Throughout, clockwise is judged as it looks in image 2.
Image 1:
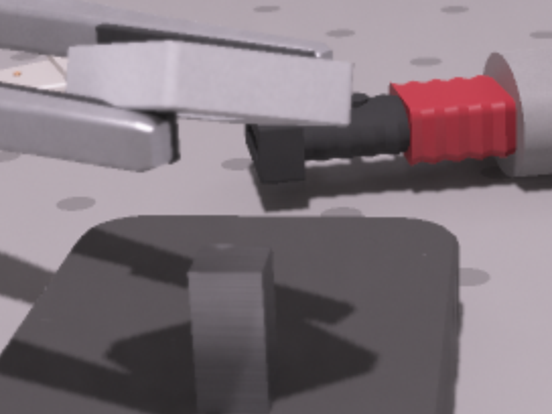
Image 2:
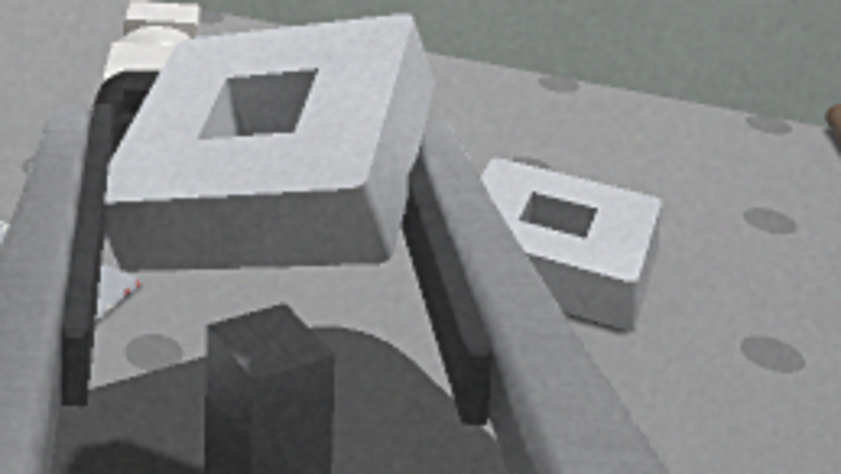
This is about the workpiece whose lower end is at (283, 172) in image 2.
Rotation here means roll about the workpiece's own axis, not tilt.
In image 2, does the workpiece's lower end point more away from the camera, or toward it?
Away
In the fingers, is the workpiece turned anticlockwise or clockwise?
Clockwise
